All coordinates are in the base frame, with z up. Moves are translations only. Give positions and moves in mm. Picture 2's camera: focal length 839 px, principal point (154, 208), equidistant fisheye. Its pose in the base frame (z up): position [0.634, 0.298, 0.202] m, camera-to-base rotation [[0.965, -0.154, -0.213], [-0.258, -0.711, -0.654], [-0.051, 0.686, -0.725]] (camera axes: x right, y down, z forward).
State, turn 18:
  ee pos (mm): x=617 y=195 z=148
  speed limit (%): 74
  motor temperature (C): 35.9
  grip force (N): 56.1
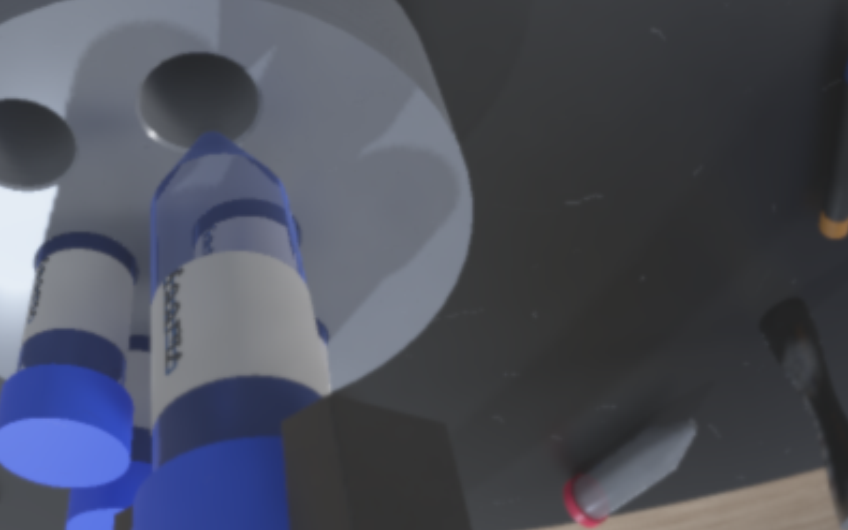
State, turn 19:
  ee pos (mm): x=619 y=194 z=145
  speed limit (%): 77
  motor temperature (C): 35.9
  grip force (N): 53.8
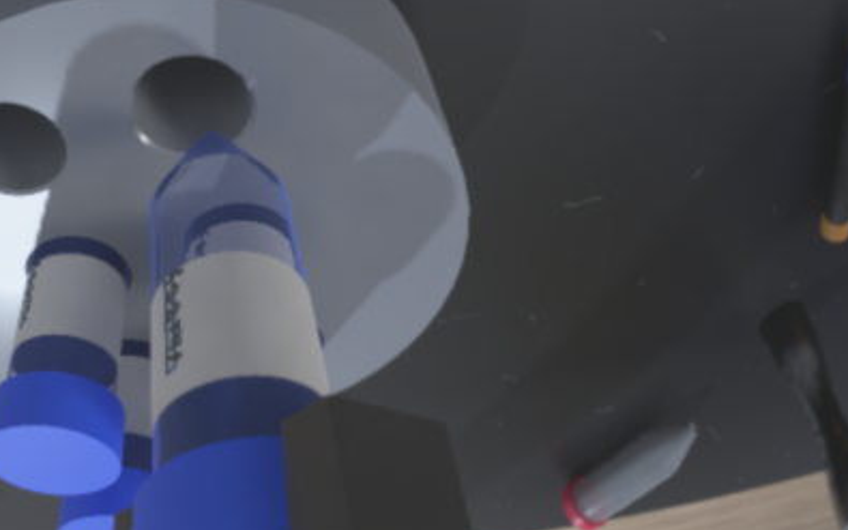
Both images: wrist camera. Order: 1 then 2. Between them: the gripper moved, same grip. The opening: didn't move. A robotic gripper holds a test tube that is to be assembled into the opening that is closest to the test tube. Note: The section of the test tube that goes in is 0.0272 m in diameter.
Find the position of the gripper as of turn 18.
x=617 y=195 z=148
